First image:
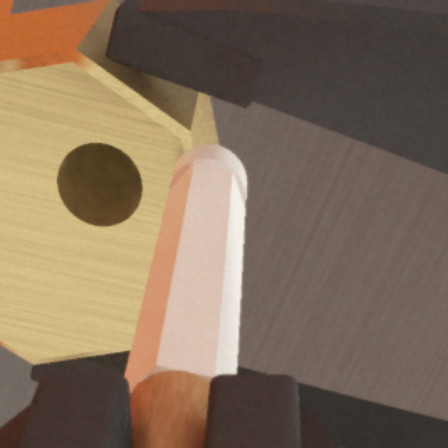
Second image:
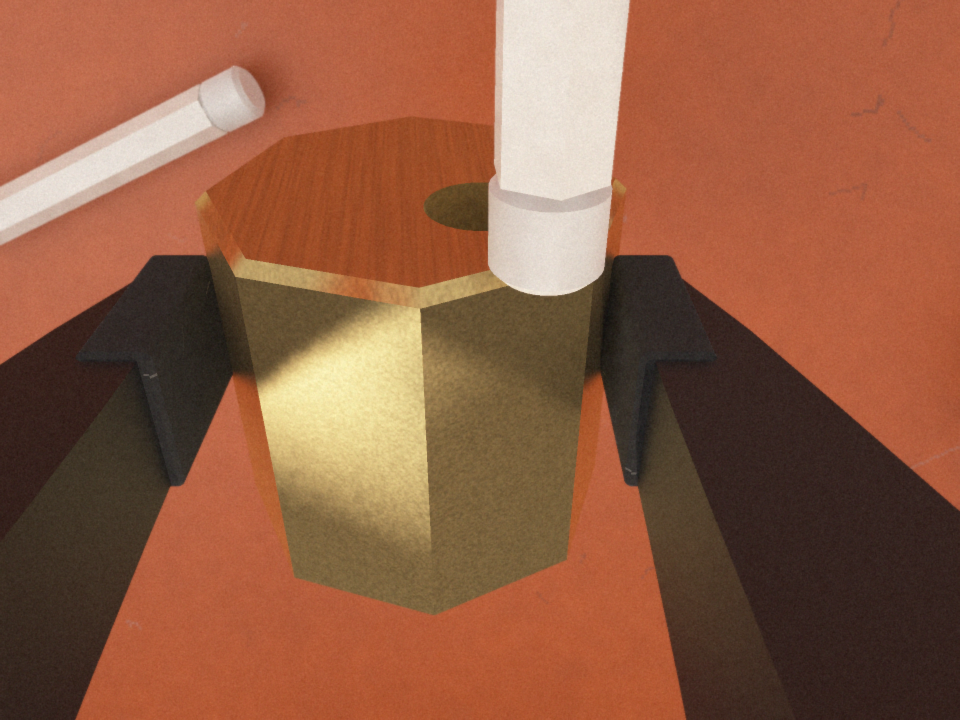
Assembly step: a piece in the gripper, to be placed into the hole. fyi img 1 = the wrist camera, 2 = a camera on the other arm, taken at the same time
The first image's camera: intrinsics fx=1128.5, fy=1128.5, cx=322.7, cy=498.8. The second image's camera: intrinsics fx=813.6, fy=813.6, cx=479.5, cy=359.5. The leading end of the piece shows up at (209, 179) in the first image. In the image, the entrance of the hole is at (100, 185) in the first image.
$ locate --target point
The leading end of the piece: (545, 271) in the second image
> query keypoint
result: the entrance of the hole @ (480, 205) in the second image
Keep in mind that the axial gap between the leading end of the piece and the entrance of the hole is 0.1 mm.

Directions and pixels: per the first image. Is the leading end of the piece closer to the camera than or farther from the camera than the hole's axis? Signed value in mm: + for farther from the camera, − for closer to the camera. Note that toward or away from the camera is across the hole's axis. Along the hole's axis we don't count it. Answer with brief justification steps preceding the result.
The first image: leading end at (209, 179), hole at (100, 185)
The second image: leading end at (545, 271), hole at (480, 205)
Let g be the gap along the axis, d the offset away from the first image's camera, and s the offset to the right in the first image
s ≈ 14.1 mm
In the first image it looks -7.2 mm out along the axis: 0.32 g + 0.94 d - 0.13 s = -7.2
In the second image it looks -5.7 mm out along the axis: 0.91 g - 0.42 s = -5.7
Solving: g = 0.2 mm, d = -5.8 mm
Answer: -5.8
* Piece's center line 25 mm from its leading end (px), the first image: (201, 241)
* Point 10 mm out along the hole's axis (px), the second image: (481, 108)
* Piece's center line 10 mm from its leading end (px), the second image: (551, 163)
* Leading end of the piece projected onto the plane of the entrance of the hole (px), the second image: (545, 273)
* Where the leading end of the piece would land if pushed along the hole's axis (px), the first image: (209, 178)
